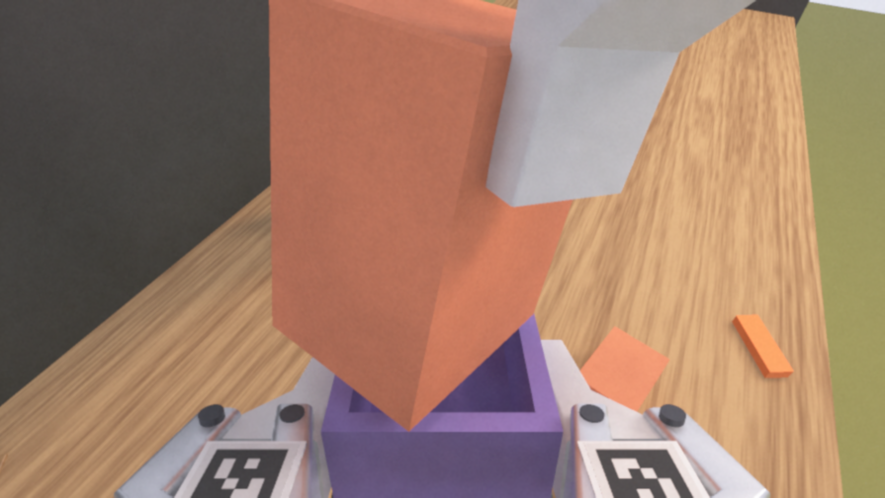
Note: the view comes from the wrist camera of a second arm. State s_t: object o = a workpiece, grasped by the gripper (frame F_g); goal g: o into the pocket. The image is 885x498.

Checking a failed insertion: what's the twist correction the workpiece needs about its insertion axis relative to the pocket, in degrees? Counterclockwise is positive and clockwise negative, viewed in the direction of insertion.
37°

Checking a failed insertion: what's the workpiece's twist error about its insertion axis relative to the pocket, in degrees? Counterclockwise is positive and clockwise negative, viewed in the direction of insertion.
-37°

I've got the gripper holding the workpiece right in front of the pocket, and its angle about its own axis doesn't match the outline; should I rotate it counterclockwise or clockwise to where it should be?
Rotate it 37° counterclockwise.

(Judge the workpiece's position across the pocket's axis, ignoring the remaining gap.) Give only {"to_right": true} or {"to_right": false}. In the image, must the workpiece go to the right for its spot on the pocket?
{"to_right": true}

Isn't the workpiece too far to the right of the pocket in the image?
No

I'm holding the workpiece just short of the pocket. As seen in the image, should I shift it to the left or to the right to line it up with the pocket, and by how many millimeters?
To the right, 6.5 mm

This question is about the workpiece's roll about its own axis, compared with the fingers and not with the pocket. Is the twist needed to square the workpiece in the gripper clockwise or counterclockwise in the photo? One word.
clockwise

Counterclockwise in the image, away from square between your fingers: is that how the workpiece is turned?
Yes

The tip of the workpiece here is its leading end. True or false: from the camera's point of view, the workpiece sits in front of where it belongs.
True

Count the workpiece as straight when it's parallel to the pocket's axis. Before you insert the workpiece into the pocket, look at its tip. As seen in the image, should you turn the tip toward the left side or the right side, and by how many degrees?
The right side, 10 degrees

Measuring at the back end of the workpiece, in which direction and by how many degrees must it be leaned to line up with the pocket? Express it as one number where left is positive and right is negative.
+10°
